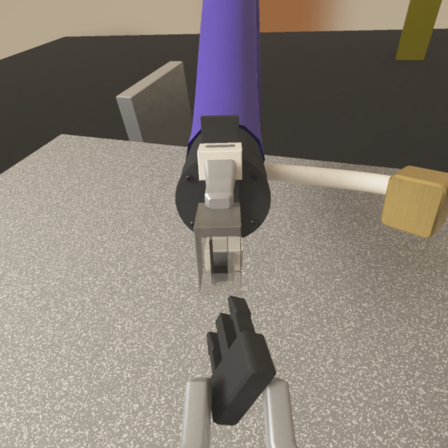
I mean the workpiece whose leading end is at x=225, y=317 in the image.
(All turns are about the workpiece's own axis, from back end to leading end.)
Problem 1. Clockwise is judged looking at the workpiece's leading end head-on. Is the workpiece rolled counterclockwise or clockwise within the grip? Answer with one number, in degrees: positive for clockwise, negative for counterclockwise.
-27
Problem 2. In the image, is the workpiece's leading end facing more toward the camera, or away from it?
Away
